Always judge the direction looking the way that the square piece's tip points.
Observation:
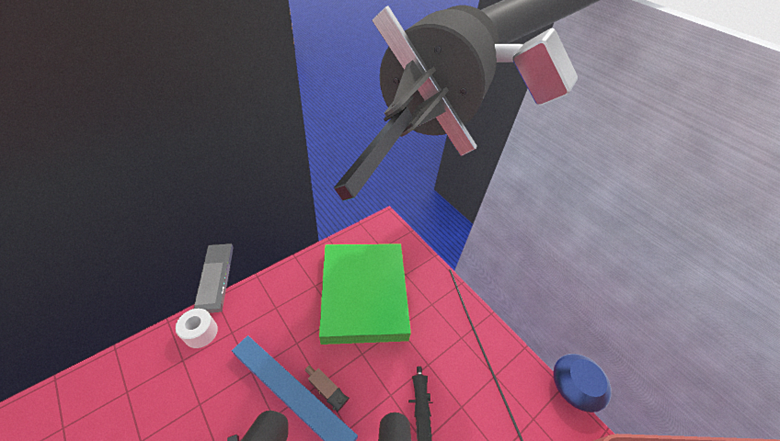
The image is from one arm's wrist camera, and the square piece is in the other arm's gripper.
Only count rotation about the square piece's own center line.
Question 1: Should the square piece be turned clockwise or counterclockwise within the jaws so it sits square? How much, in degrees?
9° clockwise
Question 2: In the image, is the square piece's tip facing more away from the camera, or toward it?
toward
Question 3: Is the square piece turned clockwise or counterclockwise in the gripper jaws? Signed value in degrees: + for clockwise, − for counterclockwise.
-9
